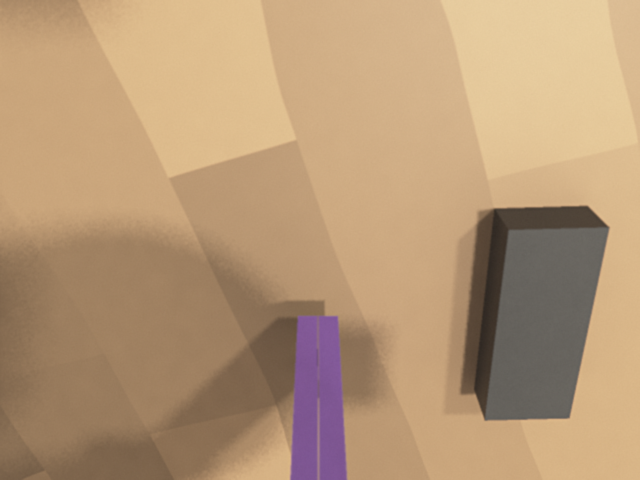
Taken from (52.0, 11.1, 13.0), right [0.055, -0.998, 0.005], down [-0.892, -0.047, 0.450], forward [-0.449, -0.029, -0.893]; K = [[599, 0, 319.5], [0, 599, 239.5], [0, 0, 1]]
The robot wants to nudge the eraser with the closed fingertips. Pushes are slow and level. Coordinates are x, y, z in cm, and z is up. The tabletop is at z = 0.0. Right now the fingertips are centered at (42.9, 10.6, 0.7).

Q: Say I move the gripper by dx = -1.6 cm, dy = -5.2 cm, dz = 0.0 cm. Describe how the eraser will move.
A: It slides, and turns counterclockwise by about 25° (seen from above).
